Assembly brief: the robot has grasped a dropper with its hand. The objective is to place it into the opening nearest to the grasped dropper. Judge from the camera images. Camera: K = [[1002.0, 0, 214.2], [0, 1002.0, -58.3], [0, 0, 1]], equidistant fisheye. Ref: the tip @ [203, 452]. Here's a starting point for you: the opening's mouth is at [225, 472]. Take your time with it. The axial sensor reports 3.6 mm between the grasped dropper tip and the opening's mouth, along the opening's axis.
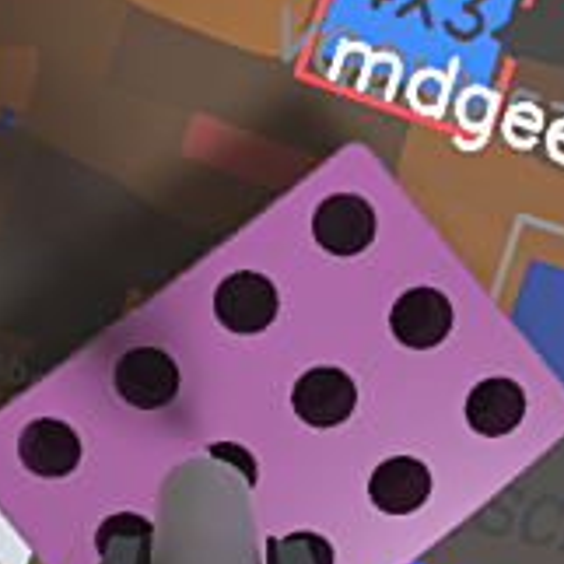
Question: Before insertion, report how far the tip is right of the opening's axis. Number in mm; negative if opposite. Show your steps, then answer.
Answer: Tip at [203, 452], opening at [225, 472]
Gap along the axis ≈ 3.6 mm
Pushed straight in, it lands at [203, 448]
Its miss has a component of 21.3 px left
Scale that way ≈ 5.12 px/mm
Offset = 21.3 / 5.12 = 4.2 mm
Answer: -4.2
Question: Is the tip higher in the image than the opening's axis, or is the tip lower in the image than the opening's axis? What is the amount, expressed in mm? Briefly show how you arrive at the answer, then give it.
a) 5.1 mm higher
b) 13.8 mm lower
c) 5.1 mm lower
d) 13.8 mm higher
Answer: Tip at [203, 452], opening at [225, 472]
Gap along the axis ≈ 3.6 mm
Pushed straight in, it lands at [203, 448]
Its miss has a component of 24.0 px up in the image
Scale that way ≈ 4.74 px/mm
Offset = 24.0 / 4.74 = 5.1 mm
Answer: a
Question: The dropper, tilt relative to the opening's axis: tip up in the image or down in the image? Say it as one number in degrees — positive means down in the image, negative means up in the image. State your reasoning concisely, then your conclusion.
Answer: Tip at [203, 452]
30 mm back along its center line: [204, 516]
If it were straight, that would be at [200, 493]
The difference has a component of 23.5 px down in the image
At about 5.57 px/mm, that's 23.5 / 5.57 = 4.2 mm
Its tail end leans asin(4.2 / 30) = 8° that way, so its tip points up in the image
Answer: -8
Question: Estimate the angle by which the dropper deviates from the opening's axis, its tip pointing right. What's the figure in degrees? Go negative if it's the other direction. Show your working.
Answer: Tip at [203, 452]
30 mm back along its center line: [204, 516]
If it were straight, that would be at [200, 493]
The difference has a component of 4.1 px right
At about 6.13 px/mm, that's 4.1 / 6.13 = 0.7 mm
Its tail end leans asin(0.7 / 30) = 1° that way, so its tip points left
Answer: -1
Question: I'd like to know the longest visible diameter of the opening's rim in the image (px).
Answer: 66
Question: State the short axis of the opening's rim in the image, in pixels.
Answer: 61
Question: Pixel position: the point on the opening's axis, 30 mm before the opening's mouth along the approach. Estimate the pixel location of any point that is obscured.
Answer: [226, 515]
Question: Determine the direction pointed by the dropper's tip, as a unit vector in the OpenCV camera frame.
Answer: [-0.02, 0.13, 0.99]
